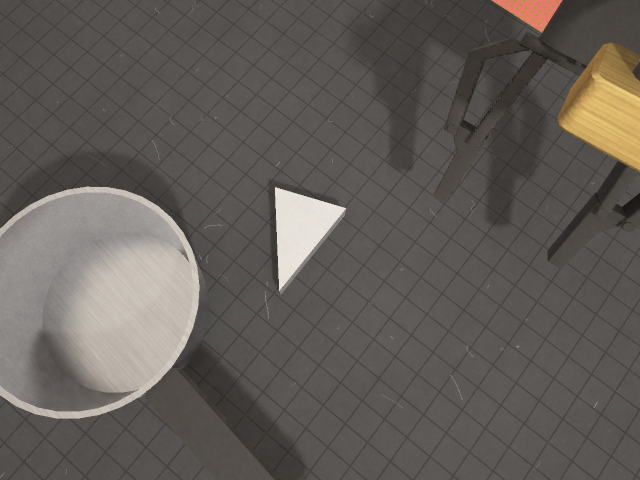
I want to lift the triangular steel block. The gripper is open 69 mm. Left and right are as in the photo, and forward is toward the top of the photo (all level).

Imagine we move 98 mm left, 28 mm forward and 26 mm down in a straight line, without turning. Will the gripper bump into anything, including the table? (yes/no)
no
